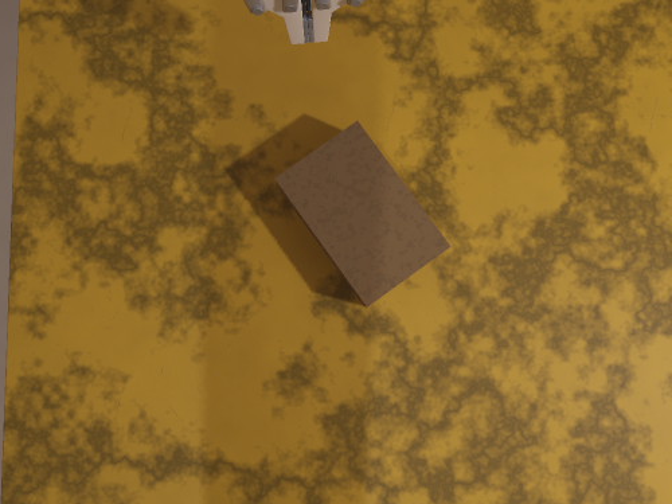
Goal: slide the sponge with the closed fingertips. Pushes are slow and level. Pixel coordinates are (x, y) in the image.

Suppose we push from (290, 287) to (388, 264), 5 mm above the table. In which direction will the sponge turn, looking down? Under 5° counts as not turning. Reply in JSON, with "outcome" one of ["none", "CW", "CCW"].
{"outcome": "CCW"}
